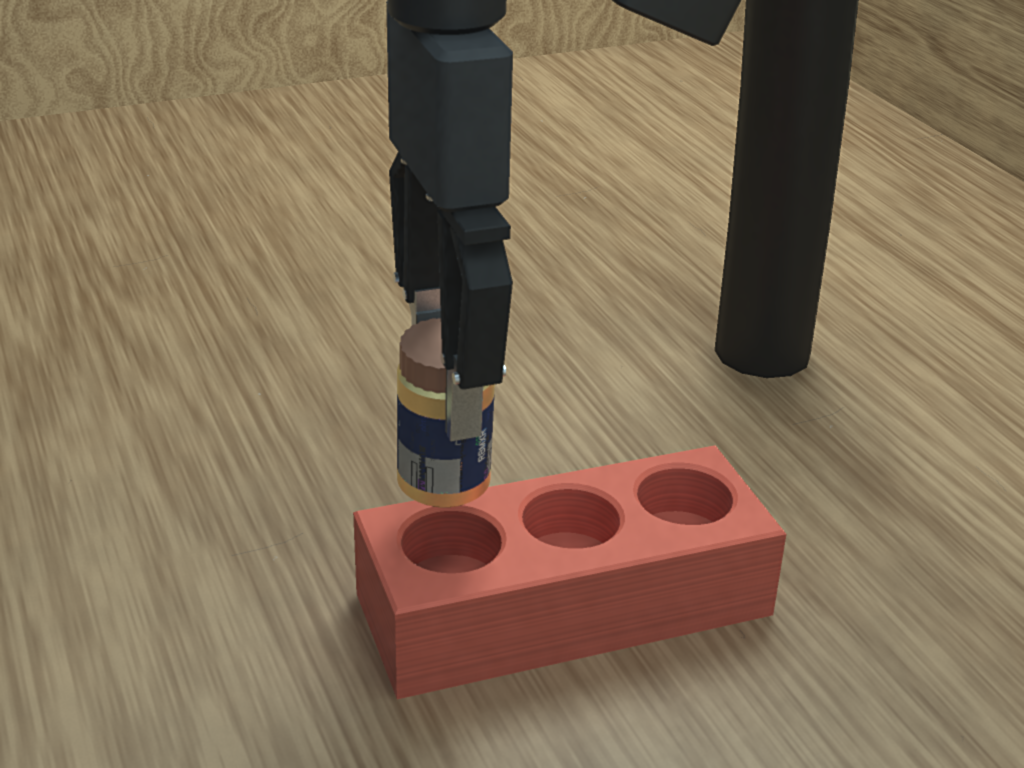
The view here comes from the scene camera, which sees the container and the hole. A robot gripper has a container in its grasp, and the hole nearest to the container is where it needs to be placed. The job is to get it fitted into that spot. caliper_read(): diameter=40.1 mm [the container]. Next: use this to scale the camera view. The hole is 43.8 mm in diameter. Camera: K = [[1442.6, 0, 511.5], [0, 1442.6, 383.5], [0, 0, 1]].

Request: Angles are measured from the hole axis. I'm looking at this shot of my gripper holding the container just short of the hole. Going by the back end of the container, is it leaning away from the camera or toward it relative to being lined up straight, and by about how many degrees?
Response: Toward the camera, 2°
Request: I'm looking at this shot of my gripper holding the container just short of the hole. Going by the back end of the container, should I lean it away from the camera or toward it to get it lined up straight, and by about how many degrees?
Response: Away from the camera, 2°
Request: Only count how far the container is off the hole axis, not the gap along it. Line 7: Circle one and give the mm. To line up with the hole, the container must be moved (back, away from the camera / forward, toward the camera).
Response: Forward, toward the camera, 9.0 mm
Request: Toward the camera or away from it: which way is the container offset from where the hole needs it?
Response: Away
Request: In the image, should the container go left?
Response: No
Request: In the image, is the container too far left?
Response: Yes
